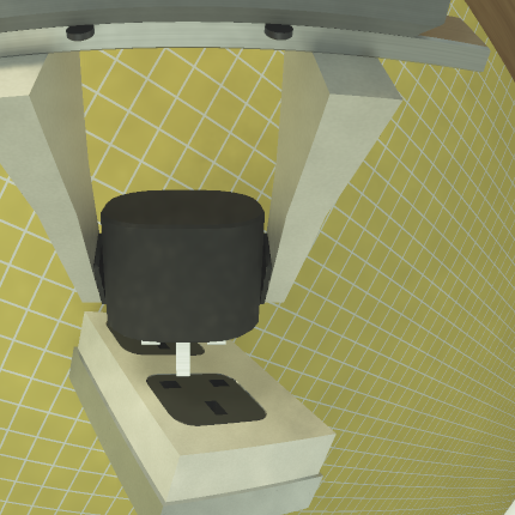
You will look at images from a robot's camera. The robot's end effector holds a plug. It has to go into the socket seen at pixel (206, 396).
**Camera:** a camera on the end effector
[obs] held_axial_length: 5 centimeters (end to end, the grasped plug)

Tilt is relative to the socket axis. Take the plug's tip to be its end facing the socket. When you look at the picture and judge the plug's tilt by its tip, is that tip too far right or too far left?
The tip is too far right.
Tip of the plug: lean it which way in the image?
Left
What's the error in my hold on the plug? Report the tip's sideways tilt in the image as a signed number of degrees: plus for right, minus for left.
13°
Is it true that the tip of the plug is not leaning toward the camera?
Yes
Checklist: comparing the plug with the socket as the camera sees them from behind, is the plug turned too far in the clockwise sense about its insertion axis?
Yes
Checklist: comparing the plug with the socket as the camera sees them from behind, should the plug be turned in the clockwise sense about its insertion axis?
No
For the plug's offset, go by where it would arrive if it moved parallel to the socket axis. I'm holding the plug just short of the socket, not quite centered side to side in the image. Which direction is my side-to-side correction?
Rightward.
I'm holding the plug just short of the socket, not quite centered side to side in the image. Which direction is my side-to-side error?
Leftward.
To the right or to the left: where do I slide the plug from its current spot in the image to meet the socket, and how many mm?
To the right, 11.4 mm
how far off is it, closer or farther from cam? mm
closer, 20.3 mm
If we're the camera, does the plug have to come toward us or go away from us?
away from us
